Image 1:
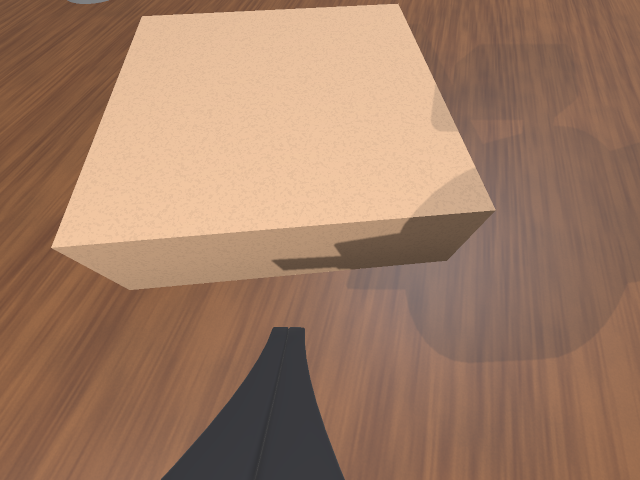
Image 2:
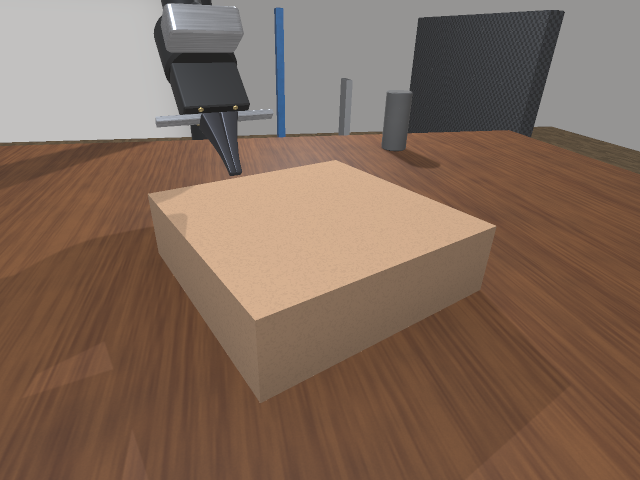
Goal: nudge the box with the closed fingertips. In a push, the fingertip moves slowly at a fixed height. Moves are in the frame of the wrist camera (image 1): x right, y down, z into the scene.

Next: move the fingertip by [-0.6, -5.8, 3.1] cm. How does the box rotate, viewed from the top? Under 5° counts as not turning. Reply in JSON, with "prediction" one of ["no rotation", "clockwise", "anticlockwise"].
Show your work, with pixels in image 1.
The push goes from [289, 332] to [283, 190].
In image 1, it goes mostly up.
The center of mass is at [281, 128]. Projected to the push's height, it's at [278, 106].
The push's line passes through the center of mass.
Pushing up, through the center of mass, slides it with almost no turn.
Answer: {"prediction": "no rotation"}

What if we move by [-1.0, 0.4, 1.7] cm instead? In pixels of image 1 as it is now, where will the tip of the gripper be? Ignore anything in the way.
[269, 328]

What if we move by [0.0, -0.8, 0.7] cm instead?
[291, 305]

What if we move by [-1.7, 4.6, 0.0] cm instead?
[244, 456]
